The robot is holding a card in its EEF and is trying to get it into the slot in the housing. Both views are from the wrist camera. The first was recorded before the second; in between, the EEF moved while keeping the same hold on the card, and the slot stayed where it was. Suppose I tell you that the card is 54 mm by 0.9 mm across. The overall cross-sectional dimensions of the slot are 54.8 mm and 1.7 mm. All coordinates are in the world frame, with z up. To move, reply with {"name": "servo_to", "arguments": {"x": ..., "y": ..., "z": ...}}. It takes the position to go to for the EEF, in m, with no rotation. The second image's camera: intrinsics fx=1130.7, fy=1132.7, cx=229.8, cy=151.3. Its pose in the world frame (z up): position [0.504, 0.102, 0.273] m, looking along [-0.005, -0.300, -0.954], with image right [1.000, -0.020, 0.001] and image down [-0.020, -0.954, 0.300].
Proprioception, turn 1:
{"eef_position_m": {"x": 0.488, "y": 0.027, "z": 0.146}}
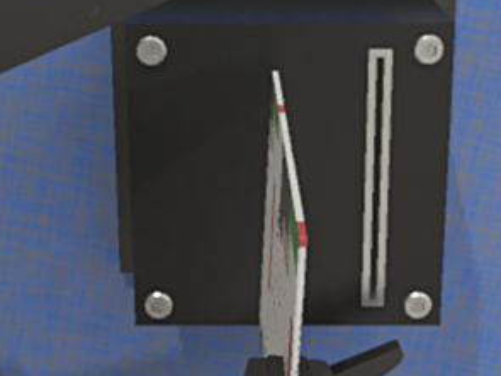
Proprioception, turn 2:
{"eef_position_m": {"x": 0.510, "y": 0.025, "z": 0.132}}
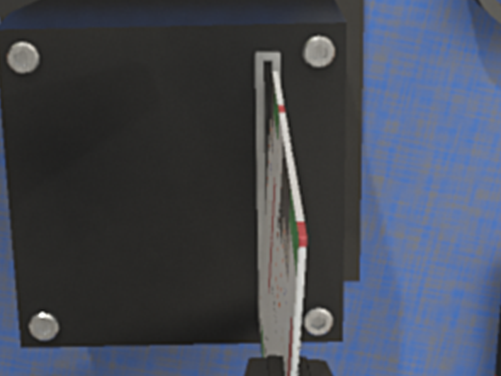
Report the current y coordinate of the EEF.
0.025 m
